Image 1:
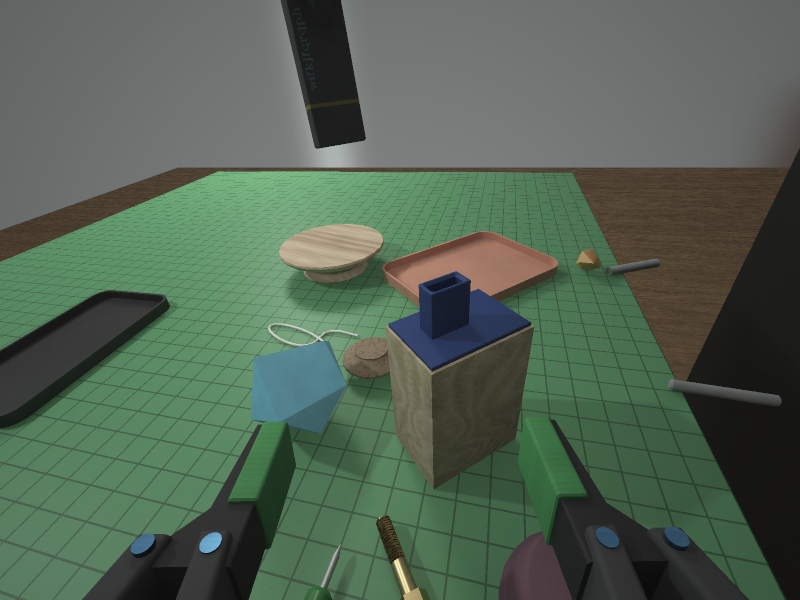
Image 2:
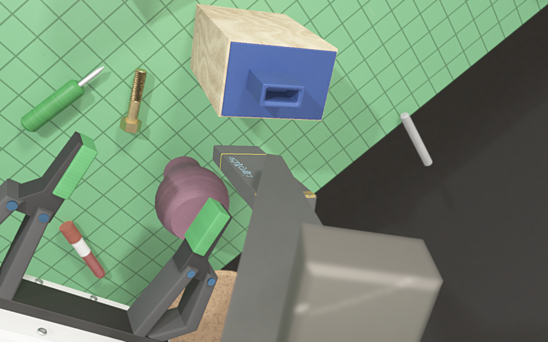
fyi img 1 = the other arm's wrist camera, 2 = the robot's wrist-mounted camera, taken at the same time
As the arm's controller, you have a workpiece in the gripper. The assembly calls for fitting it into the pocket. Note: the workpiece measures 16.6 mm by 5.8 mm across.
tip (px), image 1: (340, 144)
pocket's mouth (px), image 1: (444, 282)
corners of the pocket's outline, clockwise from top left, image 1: (425, 284), (455, 273), (463, 279), (433, 290)
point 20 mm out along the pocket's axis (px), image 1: (445, 242)
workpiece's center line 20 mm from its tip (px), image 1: (326, 76)
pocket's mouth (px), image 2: (282, 96)
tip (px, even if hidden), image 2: (235, 152)
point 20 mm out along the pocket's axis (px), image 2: (296, 111)
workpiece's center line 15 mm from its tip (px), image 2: (247, 164)
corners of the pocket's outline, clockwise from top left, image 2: (267, 89), (300, 91), (297, 103), (265, 102)
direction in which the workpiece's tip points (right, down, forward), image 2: [-0.33, -0.30, 0.90]
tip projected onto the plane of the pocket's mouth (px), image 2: (200, 89)
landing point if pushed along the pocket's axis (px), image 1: (363, 309)
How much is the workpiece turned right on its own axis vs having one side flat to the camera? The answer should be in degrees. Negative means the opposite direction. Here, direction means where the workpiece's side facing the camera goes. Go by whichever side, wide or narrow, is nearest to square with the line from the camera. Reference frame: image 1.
21
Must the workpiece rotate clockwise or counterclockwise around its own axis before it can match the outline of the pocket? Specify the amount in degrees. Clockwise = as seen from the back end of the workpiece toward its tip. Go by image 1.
0 degrees
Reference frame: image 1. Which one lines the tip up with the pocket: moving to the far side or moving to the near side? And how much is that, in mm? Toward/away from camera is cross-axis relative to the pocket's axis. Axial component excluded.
far side, 19.4 mm
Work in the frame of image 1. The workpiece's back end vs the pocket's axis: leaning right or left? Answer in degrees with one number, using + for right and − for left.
-6
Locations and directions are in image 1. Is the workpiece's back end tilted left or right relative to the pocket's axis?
left
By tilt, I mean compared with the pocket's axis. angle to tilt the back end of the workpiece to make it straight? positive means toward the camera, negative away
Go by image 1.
+9°
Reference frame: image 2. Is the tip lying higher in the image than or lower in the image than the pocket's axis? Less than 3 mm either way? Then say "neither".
higher
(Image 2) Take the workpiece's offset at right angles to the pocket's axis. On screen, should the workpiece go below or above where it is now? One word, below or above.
below
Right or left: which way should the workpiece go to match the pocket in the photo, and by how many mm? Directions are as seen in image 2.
Right, 41.1 mm
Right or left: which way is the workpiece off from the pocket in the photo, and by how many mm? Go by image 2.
Left, 41.1 mm
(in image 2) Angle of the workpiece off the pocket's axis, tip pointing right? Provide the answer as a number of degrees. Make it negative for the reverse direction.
-2
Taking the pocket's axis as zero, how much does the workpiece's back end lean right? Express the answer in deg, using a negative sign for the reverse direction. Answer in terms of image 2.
2
